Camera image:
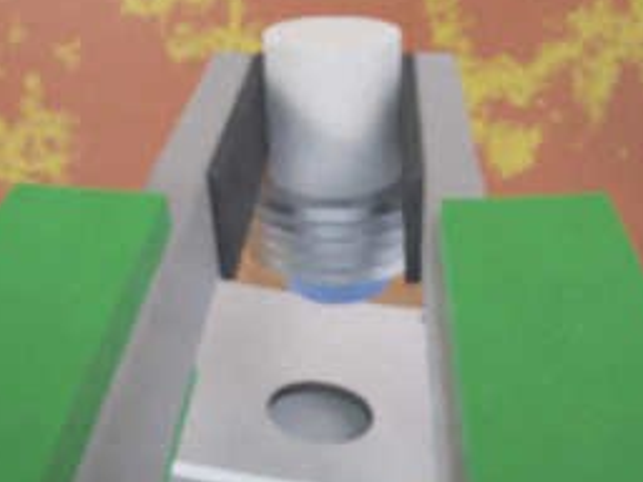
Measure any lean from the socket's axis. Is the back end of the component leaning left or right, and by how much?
Left, 8.7°
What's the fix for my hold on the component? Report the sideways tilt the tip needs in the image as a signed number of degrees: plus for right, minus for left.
-8.7°
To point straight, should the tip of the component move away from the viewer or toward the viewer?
toward
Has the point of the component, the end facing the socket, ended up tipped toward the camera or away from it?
Away from it
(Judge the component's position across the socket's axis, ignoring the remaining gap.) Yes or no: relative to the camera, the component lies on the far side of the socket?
Yes
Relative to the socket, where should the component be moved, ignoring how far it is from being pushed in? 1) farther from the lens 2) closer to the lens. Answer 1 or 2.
2
